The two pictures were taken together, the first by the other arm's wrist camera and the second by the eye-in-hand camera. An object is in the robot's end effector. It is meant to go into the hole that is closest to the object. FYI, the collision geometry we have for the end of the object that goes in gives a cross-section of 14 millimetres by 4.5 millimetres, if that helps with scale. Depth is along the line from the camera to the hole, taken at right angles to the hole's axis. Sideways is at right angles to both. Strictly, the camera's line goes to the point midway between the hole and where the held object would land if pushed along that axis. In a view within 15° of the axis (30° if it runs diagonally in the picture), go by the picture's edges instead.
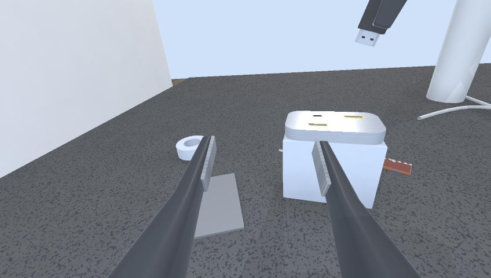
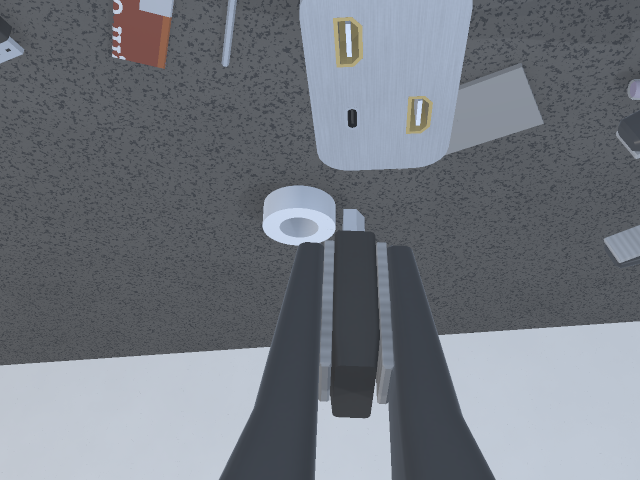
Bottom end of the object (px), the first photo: [364, 44]
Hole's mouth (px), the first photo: [353, 116]
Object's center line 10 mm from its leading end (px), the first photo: [371, 29]
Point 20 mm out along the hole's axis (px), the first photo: [356, 94]
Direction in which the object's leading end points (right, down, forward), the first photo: [-0.22, 0.83, 0.50]
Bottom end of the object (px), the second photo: [352, 232]
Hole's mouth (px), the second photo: [348, 43]
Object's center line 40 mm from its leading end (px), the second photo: [353, 391]
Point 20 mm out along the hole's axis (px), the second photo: [350, 99]
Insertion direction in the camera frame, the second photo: [0.01, -0.87, 0.49]
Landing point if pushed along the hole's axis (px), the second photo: [348, 43]
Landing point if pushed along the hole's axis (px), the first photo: [352, 116]

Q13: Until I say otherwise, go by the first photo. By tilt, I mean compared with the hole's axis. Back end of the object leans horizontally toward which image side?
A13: Right

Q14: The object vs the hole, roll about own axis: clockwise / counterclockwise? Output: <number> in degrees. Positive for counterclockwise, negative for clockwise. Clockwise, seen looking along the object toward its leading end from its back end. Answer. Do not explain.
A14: -5
